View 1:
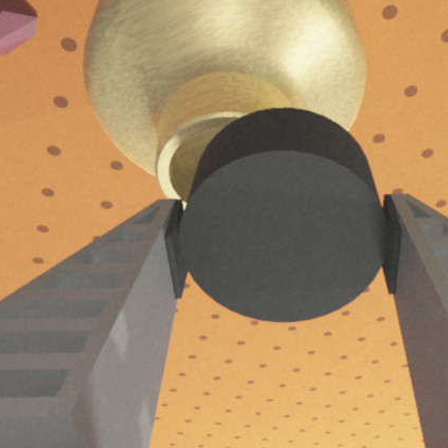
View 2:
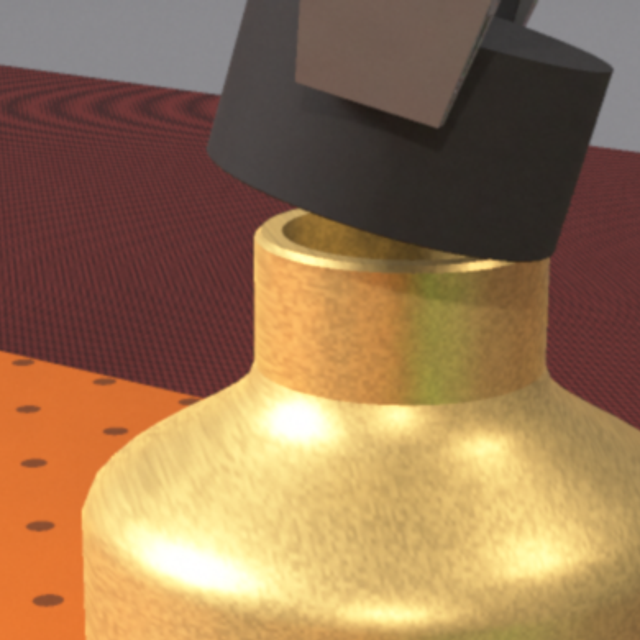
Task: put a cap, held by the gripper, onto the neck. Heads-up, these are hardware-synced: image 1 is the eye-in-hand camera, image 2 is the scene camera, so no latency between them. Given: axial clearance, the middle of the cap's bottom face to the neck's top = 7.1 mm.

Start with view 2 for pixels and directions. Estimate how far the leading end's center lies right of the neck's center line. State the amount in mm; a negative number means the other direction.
-2.8

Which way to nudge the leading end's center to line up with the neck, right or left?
Right

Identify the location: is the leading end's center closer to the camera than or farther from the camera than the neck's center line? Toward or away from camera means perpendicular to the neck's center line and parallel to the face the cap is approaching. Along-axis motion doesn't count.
Closer

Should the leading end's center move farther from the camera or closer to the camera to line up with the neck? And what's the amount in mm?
13.3 mm farther

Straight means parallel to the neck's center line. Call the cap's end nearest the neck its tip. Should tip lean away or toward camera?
away

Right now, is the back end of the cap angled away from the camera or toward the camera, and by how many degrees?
Away from the camera, 1.7 degrees
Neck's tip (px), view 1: [230, 175]
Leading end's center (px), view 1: [283, 191]
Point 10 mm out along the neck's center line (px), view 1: [231, 201]
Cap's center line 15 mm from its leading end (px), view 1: [283, 223]
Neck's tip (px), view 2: [402, 230]
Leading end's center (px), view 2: [381, 199]
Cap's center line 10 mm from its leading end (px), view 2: [403, 124]
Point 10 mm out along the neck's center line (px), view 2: [403, 157]
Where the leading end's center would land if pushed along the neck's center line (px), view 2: [380, 254]
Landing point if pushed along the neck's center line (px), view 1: [281, 173]

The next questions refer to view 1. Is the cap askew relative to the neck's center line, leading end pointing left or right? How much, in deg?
4.3° right

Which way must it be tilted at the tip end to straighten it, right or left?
left
